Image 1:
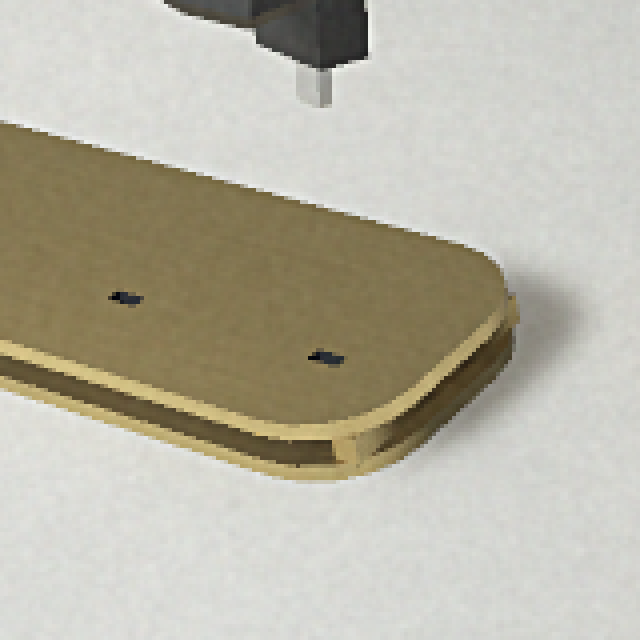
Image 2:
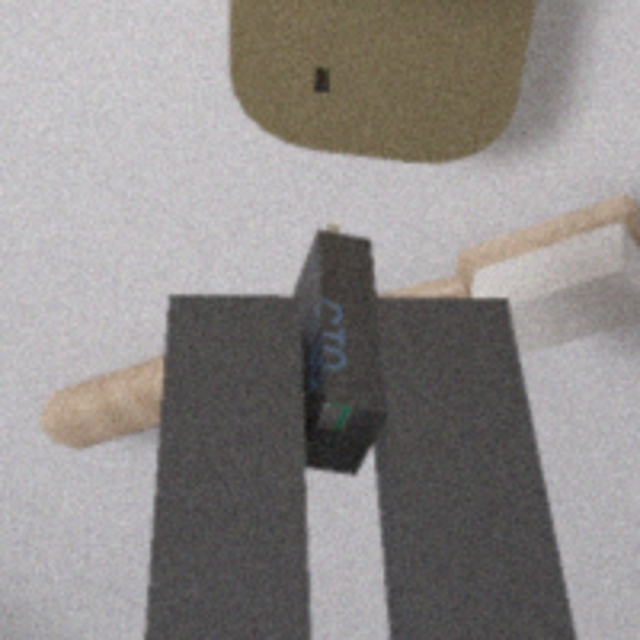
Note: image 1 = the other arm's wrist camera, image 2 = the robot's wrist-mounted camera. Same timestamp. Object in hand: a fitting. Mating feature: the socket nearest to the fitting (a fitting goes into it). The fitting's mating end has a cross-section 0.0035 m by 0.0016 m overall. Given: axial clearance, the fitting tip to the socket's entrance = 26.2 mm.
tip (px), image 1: (315, 103)
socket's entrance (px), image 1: (327, 358)
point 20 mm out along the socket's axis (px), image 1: (289, 183)
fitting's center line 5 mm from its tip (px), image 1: (312, 51)
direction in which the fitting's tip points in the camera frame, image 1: [-0.03, 0.81, 0.59]
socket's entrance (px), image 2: (321, 80)
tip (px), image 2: (328, 233)
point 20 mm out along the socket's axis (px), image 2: (294, 184)
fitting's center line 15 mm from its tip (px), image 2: (335, 337)
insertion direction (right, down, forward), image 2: [0.22, -0.65, 0.73]
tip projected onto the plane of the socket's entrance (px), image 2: (360, 91)
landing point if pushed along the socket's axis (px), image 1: (363, 336)

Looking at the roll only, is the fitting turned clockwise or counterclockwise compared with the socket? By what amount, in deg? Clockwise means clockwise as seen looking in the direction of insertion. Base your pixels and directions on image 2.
Unclear from this view: somewhere between 28° clockwise and 4° counterclockwise. I'd look again from closer, or from another side.

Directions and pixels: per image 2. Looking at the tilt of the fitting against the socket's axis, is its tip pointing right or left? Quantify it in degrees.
11° left

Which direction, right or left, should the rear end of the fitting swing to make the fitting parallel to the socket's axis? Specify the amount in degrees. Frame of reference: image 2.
11° left

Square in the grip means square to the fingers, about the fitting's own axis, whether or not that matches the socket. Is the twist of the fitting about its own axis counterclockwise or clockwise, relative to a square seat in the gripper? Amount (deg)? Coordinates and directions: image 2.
Hard to tell from this view: somewhere between 30° clockwise and 2° counterclockwise. I'd look again from closer, or from another side.

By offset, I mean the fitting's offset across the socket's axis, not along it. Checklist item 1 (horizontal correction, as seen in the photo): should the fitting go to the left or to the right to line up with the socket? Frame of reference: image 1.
Left
